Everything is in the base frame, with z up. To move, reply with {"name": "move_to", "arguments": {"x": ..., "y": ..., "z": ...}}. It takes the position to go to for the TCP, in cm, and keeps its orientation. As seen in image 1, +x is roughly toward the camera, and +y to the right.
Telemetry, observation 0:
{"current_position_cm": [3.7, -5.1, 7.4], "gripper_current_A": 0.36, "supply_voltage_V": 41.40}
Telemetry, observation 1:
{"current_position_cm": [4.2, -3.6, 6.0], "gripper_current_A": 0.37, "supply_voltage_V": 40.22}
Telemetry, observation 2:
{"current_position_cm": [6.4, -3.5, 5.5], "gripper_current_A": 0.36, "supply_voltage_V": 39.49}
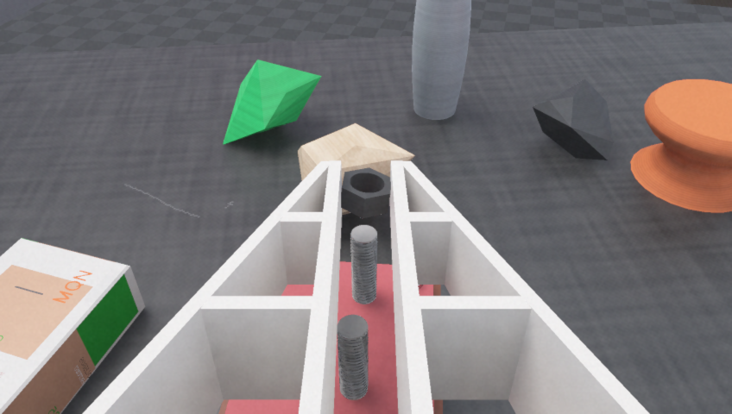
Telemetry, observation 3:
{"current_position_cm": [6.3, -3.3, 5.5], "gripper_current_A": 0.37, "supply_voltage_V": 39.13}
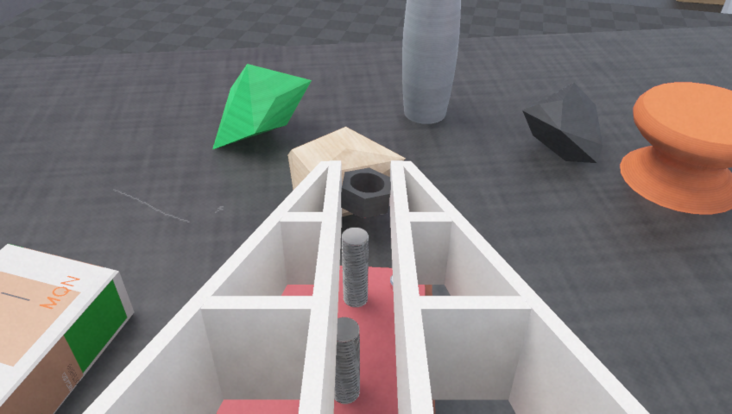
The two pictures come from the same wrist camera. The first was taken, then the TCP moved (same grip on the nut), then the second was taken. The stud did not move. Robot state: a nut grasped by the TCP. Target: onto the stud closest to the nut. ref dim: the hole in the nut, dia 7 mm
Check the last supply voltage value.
39.13 V
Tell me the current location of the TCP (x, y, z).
[6.3, -3.3, 5.5]
